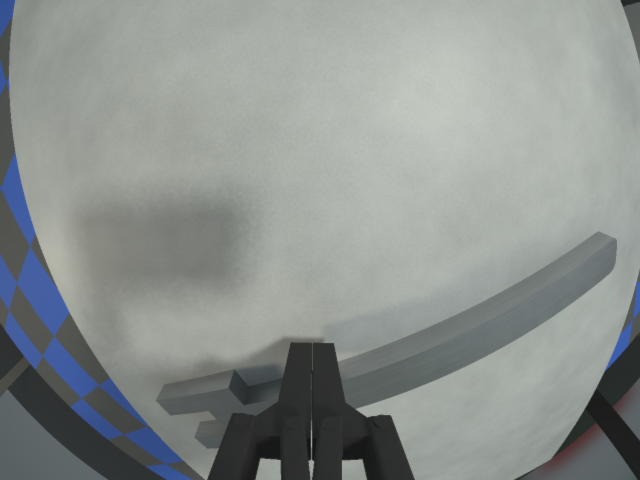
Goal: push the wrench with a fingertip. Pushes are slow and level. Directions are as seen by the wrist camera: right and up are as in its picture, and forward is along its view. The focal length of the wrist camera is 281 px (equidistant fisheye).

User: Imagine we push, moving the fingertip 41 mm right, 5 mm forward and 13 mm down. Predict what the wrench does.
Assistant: It slides along with almost no turn.
